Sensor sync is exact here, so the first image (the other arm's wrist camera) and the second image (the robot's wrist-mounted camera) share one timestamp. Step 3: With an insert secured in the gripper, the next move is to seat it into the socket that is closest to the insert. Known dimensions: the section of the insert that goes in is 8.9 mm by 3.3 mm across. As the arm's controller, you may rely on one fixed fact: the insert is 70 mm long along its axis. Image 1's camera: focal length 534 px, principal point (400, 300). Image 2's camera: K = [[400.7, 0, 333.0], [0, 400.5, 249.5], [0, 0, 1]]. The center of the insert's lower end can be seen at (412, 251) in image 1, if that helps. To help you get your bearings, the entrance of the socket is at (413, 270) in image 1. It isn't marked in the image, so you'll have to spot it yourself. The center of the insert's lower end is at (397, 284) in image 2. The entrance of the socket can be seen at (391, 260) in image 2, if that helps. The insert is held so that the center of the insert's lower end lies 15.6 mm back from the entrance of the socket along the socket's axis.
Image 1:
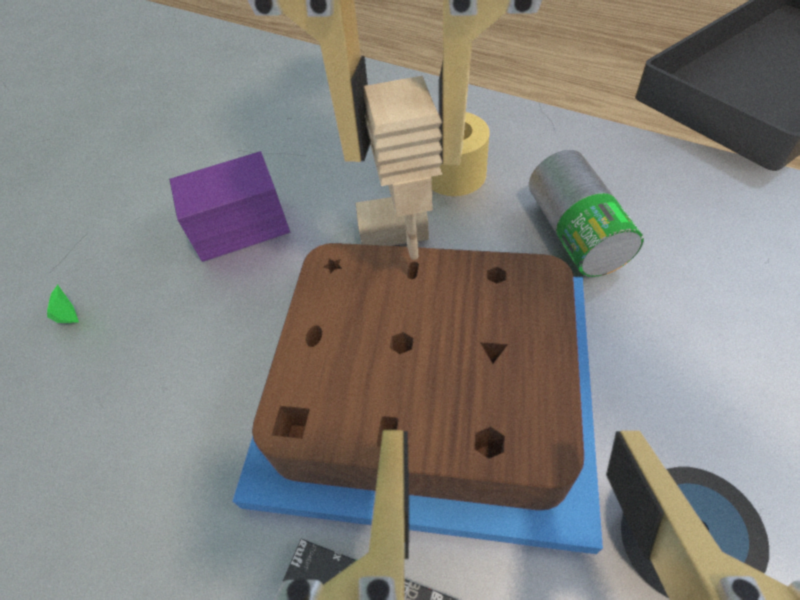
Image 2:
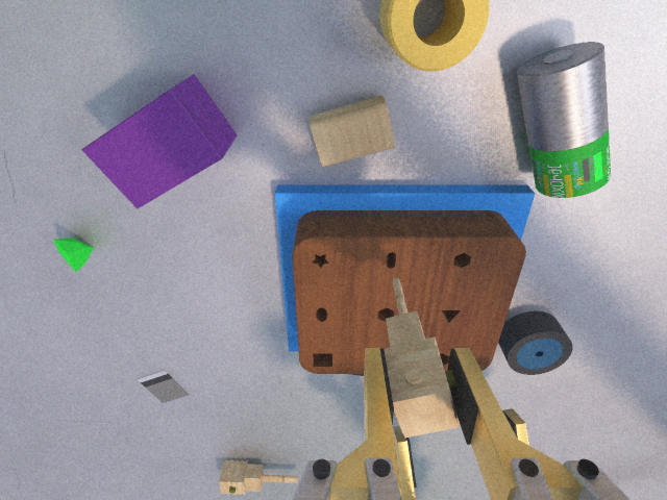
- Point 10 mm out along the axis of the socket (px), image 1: (411, 255)
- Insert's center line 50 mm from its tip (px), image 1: (404, 153)
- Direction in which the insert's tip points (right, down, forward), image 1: [0.08, 0.58, 0.81]
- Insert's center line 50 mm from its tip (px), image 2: (414, 367)
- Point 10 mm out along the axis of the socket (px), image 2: (393, 272)
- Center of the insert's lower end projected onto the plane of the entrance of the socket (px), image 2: (393, 265)
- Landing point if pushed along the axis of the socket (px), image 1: (414, 275)

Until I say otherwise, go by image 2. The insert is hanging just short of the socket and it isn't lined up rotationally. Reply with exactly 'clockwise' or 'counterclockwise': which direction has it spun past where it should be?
counterclockwise

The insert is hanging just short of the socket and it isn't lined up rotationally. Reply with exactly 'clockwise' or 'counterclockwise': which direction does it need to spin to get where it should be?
clockwise

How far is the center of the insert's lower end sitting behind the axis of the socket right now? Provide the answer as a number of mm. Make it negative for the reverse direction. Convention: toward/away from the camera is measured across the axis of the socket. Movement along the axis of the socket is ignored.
3

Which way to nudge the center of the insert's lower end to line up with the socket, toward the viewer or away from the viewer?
Toward

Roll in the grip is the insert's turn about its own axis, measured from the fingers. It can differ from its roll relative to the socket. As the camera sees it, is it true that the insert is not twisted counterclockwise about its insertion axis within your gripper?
No

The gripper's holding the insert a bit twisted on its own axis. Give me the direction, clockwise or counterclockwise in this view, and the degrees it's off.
Counterclockwise, 19°

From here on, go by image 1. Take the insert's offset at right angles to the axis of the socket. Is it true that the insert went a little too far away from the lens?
No

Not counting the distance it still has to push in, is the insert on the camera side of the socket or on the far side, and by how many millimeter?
On the camera side, 3 mm.
